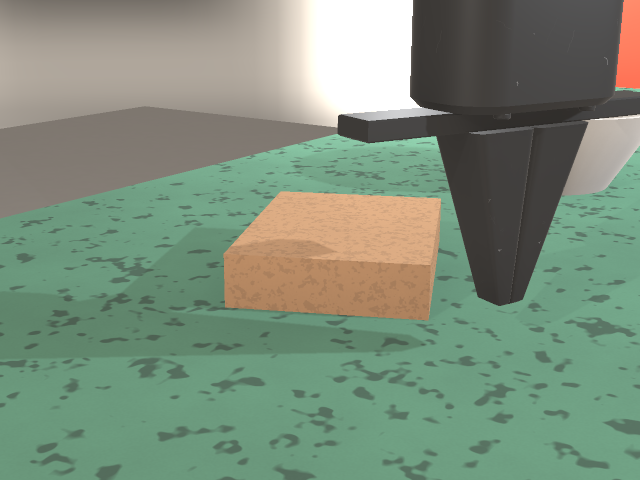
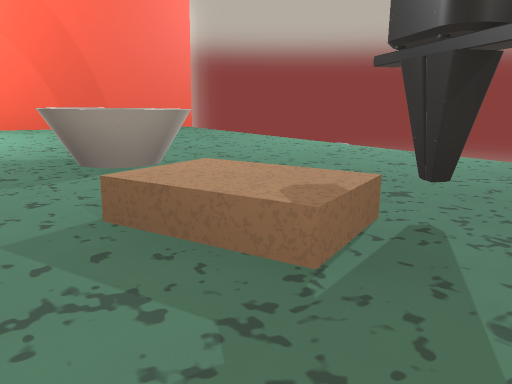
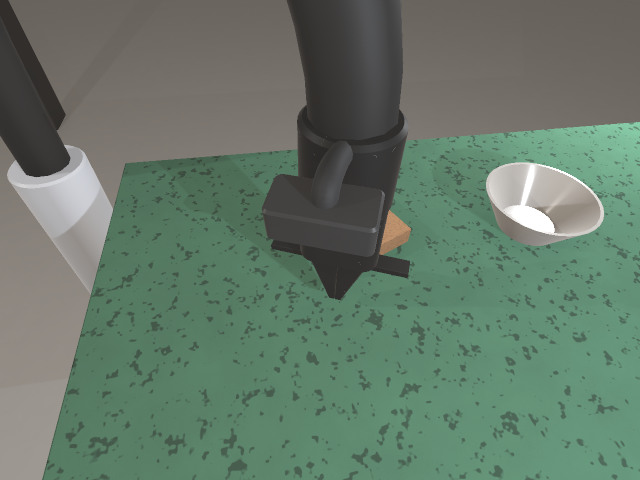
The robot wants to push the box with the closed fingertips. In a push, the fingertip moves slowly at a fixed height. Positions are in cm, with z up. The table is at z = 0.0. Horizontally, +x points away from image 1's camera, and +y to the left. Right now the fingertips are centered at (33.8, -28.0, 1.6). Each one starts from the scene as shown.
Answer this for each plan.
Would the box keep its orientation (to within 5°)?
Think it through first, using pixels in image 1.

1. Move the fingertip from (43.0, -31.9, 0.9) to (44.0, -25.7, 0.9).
Center of mass: (344, 247)
Path: (549, 240) to (401, 233)
Looking along the push, its line passes 2.7 cm right of the center of mass.
Pushing on the right turns it counterclockwise.
Answer: No.

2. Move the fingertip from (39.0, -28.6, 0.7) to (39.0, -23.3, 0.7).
Center of mass: (344, 247)
Path: (487, 275) to (347, 275)
Looking along the push, its line passes 2.6 cm left of the center of mass.
Pushing on the left turns it clockwise.
Answer: No.

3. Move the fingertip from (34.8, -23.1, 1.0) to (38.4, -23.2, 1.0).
Center of mass: (344, 247)
Path: (346, 305) to (345, 271)
The line of the push goes through the center of mass.
That leaves almost no lever to turn it.
Answer: Yes.

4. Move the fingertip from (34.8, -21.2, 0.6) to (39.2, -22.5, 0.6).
Center of mass: (344, 247)
Path: (288, 316) to (327, 275)
The line of the push goes through the center of mass.
That leaves almost no lever to turn it.
Answer: Yes.

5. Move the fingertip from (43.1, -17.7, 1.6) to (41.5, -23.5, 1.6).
Center of mass: (344, 247)
Path: (212, 223) to (351, 234)
The line of the push goes through the center of mass.
That leaves almost no lever to turn it.
Answer: Yes.

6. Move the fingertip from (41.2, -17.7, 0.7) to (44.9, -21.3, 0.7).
Center of mass: (344, 247)
Path: (206, 255) to (299, 231)
Looking along the push, its line passes 3.7 cm left of the center of mass.
Pushing on the left turns it clockwise.
Answer: No.
